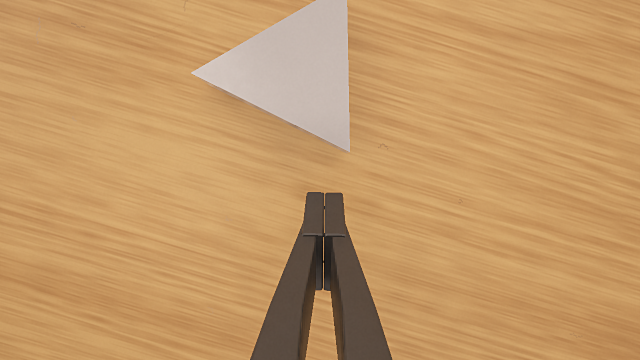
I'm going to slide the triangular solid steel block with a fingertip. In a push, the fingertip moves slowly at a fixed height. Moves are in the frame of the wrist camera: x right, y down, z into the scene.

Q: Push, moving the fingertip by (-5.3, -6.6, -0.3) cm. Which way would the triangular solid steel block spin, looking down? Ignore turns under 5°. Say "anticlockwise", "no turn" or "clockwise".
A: clockwise

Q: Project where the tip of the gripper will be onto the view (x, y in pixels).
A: (208, 73)

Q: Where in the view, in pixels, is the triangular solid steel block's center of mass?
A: (297, 77)

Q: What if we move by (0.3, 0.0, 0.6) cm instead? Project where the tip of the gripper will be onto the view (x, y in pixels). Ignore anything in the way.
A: (330, 215)

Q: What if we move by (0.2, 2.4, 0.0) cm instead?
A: (328, 268)

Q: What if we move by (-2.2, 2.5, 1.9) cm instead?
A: (280, 262)

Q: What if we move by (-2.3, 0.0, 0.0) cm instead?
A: (274, 217)
